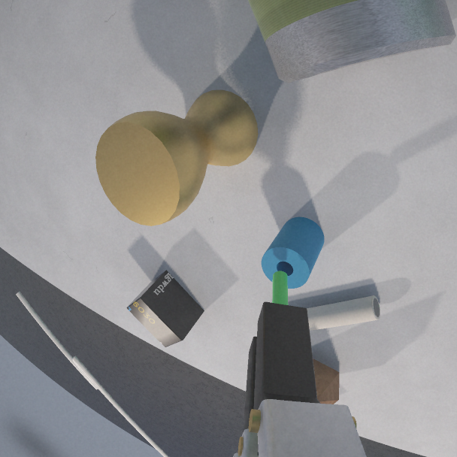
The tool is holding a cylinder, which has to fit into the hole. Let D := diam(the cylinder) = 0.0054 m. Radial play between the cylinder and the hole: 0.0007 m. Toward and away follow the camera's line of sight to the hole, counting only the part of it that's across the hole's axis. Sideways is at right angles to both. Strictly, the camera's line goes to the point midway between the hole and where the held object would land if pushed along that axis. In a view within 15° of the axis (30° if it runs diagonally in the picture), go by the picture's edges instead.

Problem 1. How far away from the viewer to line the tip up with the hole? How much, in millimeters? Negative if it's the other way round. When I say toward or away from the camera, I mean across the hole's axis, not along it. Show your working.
Tip at (280,275), hole at (284,268)
Gap along the axis ≈ 5.8 mm
Pushed straight in, it lands at (285,266)
Its miss has a component of 2.1 px toward the viewer
Scale that way ≈ 2.0 px/mm
Offset = 2.1 / 2.0 = 1.0 mm
=> 1.0

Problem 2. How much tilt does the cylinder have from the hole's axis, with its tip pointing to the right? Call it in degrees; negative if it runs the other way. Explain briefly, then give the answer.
Tip at (280,275)
10 mm back along its center line: (280,296)
If it were straight, that would be at (270,292)
The difference has a component of 10.6 px to the right
At about 2.92 px/mm, that's 10.6 / 2.92 = 3.6 mm
Its rear end leans asin(3.6 / 10) = 21° that way, so its tip points to the left
=> -21
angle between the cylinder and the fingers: 6°
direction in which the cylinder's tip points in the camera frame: [0.01, -0.70, 0.71]
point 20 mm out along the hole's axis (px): (265,302)
